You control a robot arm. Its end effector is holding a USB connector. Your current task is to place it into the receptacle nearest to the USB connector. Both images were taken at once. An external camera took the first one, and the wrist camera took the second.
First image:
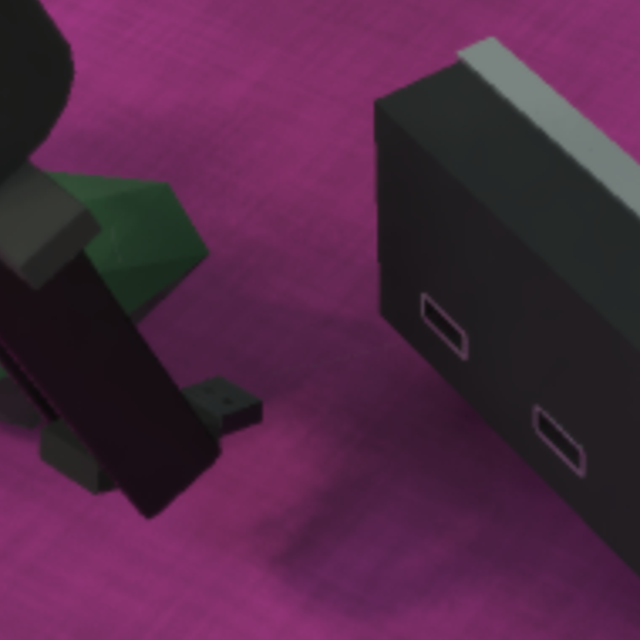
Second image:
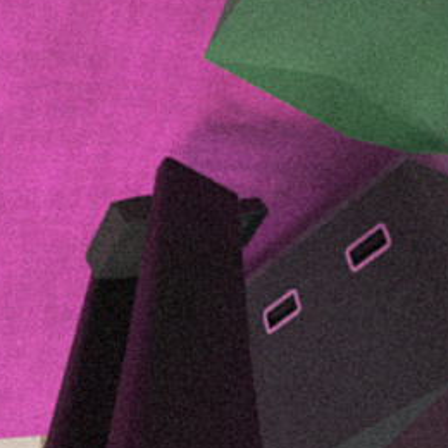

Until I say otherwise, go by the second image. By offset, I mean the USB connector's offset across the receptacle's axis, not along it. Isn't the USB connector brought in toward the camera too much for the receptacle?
Yes
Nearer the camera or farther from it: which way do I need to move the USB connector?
Farther from it.
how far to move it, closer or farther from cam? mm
farther, 5.0 mm
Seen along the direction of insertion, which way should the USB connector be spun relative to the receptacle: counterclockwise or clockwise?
It should be spun clockwise.
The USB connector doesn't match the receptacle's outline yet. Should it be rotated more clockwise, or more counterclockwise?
It should be rotated more clockwise.
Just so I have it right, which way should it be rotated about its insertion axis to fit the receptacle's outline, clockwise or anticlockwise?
Clockwise
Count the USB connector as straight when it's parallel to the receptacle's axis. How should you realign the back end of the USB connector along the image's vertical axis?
Tilt it up
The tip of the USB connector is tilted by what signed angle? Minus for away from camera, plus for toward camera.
-6.9°
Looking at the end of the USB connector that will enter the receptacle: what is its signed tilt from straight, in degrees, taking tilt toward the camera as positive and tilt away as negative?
-6.9°
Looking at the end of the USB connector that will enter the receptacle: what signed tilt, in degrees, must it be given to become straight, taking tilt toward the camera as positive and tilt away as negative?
6.9°
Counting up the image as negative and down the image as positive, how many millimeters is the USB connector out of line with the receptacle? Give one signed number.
+2.4 mm
